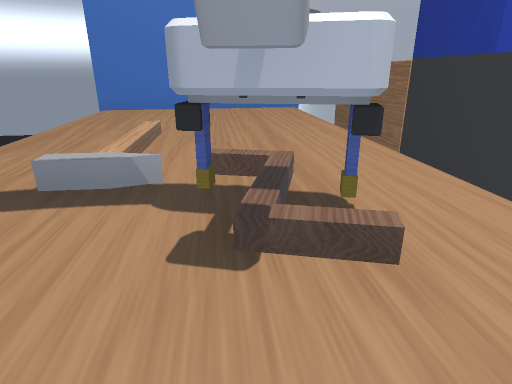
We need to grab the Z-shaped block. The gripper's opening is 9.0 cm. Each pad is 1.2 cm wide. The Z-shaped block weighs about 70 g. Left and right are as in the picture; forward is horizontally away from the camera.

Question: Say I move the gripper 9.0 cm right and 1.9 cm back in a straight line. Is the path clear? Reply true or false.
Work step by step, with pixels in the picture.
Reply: Path of the gripper's tip: (274, 189) to (415, 198)
Height above the table: 1.3 cm to 1.3 cm
After 3.3 cm, a finger hits the Z-shaped block at (254, 191).
Answer: false
